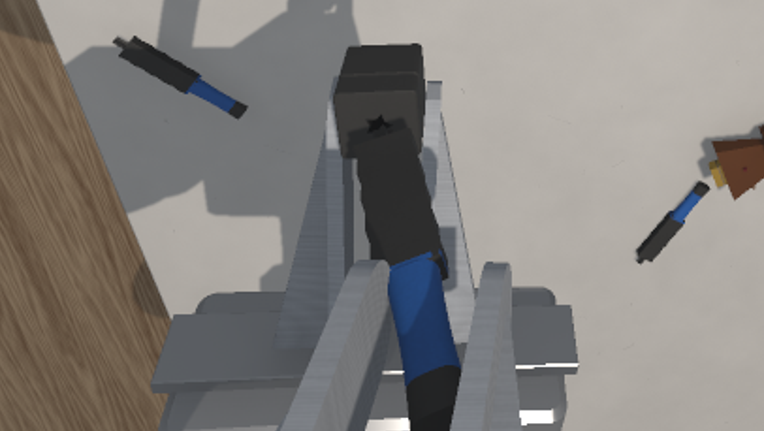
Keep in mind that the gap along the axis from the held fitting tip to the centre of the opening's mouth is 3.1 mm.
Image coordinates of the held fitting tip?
(382,132)
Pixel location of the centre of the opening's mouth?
(378,126)
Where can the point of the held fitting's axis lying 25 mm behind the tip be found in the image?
(397,203)
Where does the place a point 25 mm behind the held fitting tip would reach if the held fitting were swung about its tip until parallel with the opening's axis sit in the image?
(370,204)
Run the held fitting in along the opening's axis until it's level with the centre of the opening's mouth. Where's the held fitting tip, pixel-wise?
(383,124)
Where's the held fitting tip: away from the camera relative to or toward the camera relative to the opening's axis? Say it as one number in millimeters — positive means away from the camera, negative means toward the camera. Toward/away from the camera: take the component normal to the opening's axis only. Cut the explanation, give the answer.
-1
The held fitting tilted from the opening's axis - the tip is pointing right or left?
Left
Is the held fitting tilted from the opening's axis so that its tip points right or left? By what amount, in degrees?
Left, 12°
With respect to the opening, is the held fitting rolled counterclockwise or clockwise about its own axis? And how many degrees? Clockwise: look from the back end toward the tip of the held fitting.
Can't tell exactly from this view: somewhere between 5° counterclockwise and 33° counterclockwise. A closer look or another angle would help.
